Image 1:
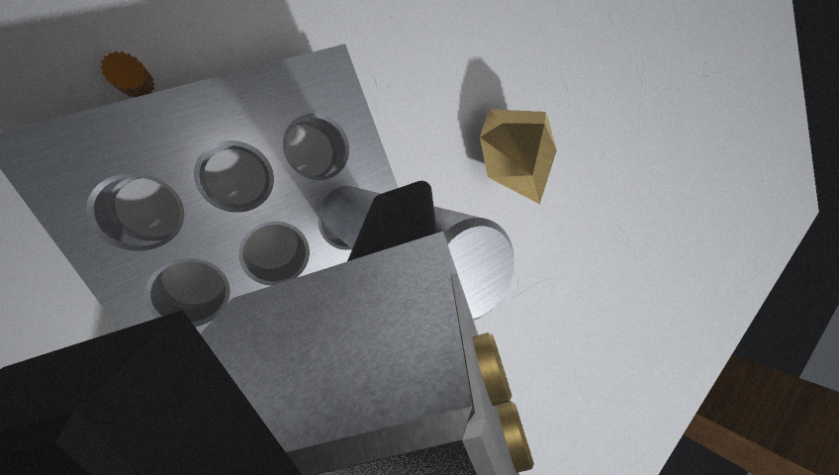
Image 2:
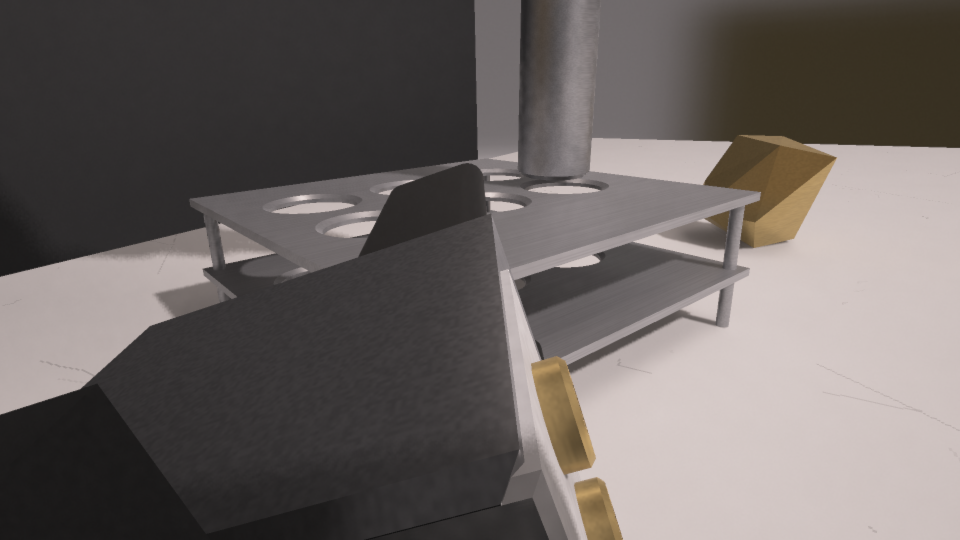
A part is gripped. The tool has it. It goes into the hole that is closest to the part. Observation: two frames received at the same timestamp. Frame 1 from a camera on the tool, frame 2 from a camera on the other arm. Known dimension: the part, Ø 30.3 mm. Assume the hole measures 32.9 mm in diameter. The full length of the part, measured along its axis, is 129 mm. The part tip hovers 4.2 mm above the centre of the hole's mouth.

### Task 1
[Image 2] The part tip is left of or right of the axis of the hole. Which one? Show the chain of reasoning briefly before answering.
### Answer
Tip at (553, 173), hole at (564, 185)
Gap along the axis ≈ 4.2 mm
Pushed straight in, it lands at (552, 183)
Its miss has a component of 11.2 px left
Scale that way ≈ 2.39 px/mm
Offset = 11.2 / 2.39 = 4.7 mm
Answer: left
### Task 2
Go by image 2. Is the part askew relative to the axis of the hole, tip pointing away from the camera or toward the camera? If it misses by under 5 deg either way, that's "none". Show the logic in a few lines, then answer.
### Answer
If it were straight, the part would be seen about 81° from end-on
It's seen about 78° from end-on
Its back end leans 81 - 78 = 3° toward the camera, so its tip points away from the camera
Answer: none
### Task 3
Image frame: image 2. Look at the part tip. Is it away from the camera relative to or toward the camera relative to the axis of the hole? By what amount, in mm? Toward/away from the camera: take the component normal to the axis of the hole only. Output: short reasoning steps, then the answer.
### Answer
Image 2: tip at (553, 173), hole at (564, 185)
Image 1: tip at (346, 211), hole at (348, 220)
Let g be the gap along the axis, d the offset away from image 2's camera, and s the offset to the right in image 2
s ≈ -4.7 mm
In image 2 it looks 4.9 mm out along the axis: 0.98 g + 0.17 d = 4.9
In image 1 it looks -4.5 mm across the axis (down is positive): -1.0 d + 0.08 s = -4.5
Solving: g = 4.3 mm, d = 4.1 mm
Answer: away, 4.1 mm
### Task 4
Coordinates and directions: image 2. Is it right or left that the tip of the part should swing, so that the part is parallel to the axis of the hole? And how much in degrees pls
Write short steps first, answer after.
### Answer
Tip at (553, 173)
50 mm back along its center line: (558, 47)
If it were straight, that would be at (555, 47)
The difference has a component of 2.8 px right
At about 2.57 px/mm, that's 2.8 / 2.57 = 1.1 mm
Its back end leans asin(1.1 / 50) = 1° that way, so its tip points left
Answer: right, 1 deg
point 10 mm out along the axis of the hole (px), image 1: (353, 222)
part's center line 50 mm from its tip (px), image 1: (376, 225)
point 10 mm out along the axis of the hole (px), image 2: (564, 161)
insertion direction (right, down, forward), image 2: [0.03, 0.95, 0.32]
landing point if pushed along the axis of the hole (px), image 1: (344, 210)
